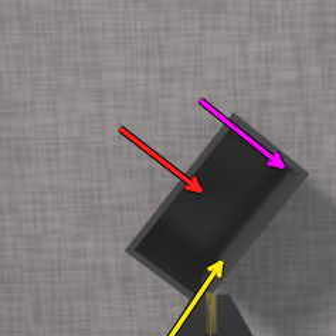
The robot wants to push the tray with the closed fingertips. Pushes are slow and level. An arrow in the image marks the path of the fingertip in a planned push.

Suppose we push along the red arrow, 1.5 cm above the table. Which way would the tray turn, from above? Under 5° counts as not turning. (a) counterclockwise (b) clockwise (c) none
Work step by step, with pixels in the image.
The push goes from (121, 129) to (199, 190).
In the image, it goes mostly right.
The center of mass is at (216, 203).
The push's line passes through the center of mass.
Pushing right, through the center of mass, slides it with almost no turn.
Answer: c
